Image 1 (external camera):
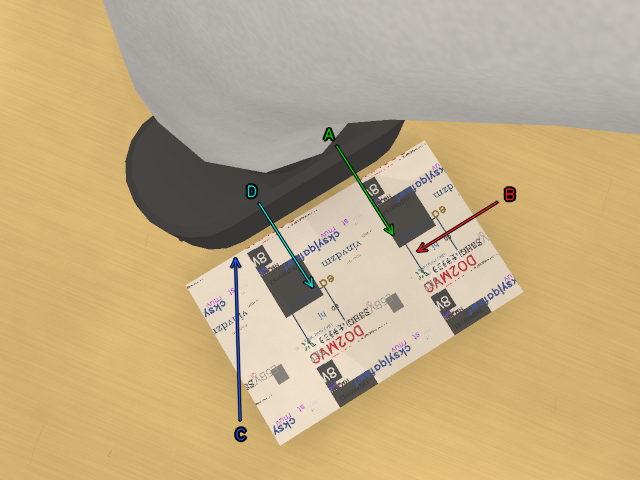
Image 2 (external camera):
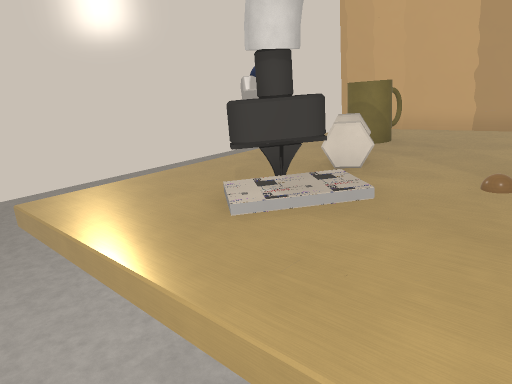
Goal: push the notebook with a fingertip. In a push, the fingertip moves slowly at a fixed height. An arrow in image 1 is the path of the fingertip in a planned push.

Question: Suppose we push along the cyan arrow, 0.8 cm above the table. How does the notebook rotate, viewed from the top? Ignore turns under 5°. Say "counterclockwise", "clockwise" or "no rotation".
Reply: counterclockwise
